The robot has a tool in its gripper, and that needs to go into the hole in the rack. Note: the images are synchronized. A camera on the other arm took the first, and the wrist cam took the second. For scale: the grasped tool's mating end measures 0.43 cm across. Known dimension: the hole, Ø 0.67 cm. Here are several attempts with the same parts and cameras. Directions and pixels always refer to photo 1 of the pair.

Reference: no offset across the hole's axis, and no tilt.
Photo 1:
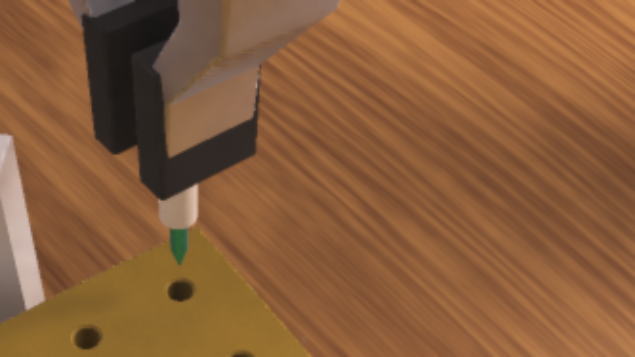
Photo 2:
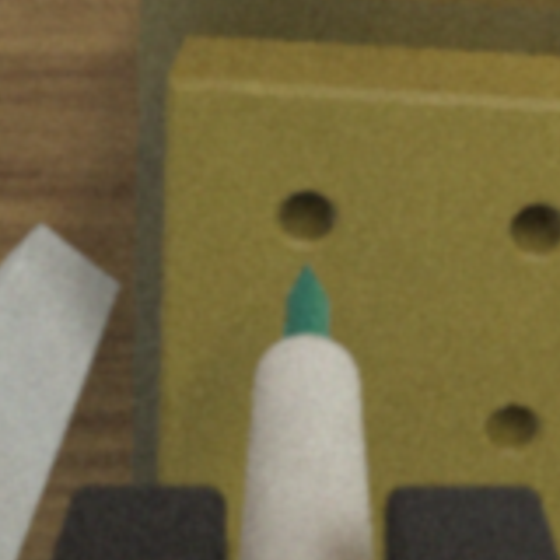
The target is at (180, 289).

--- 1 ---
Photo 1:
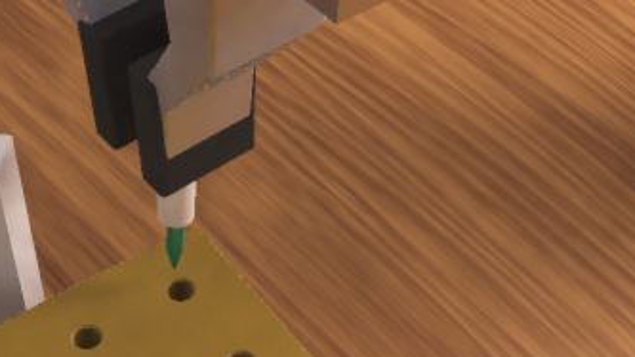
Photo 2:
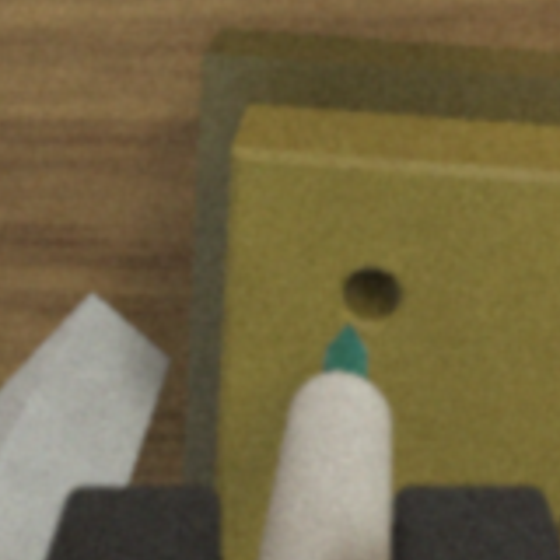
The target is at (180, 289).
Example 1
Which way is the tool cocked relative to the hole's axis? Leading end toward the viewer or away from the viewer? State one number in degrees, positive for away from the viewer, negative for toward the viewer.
-5
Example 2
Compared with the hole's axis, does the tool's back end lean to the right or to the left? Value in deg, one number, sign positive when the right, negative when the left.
2
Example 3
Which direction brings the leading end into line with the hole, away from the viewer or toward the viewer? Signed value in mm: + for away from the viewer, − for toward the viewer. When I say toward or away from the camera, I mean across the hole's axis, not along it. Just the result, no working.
-2.1
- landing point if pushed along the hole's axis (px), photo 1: (174, 283)

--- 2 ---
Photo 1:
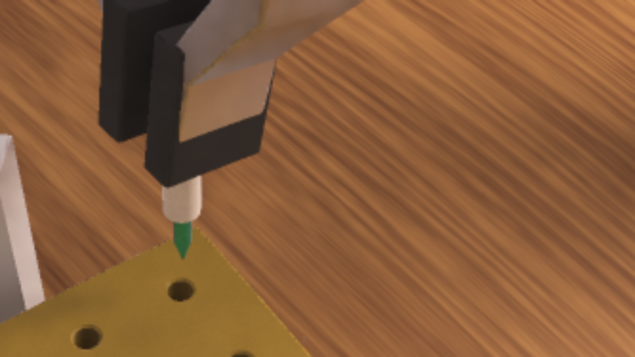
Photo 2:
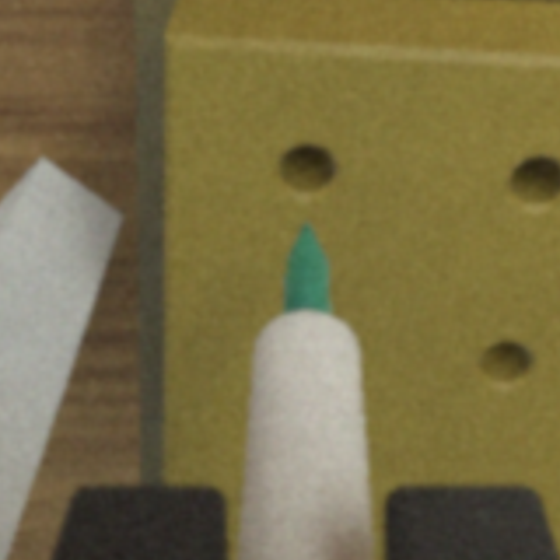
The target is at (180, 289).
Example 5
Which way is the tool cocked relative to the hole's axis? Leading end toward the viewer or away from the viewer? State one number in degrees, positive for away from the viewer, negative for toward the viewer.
0
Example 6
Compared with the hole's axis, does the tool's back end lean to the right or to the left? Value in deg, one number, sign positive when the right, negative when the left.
0
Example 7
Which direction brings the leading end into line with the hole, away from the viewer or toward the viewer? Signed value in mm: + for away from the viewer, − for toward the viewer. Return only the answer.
-0.7
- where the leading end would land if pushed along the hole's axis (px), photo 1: (183, 287)

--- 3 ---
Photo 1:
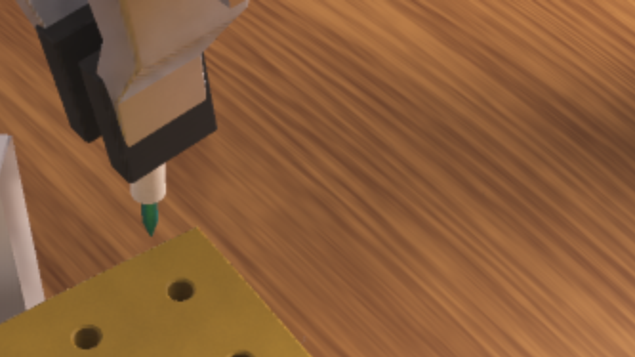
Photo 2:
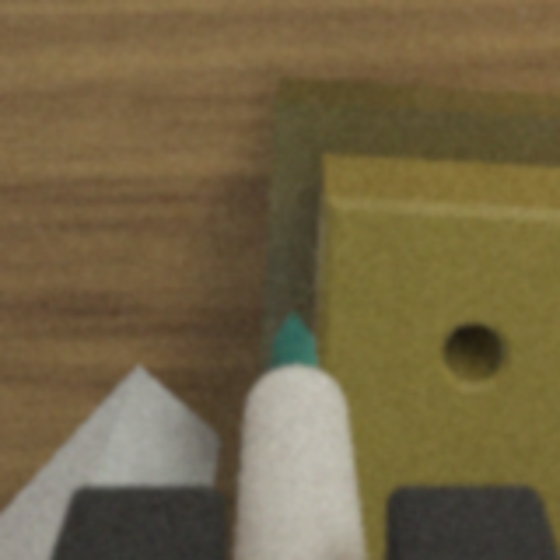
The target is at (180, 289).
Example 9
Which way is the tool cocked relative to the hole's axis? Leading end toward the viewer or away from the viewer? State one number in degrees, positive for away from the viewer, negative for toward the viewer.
2
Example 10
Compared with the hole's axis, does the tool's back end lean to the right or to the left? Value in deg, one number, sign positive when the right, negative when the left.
0
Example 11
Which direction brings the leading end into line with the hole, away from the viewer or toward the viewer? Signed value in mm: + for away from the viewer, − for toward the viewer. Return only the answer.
-19.0
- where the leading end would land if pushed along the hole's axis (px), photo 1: (151, 236)
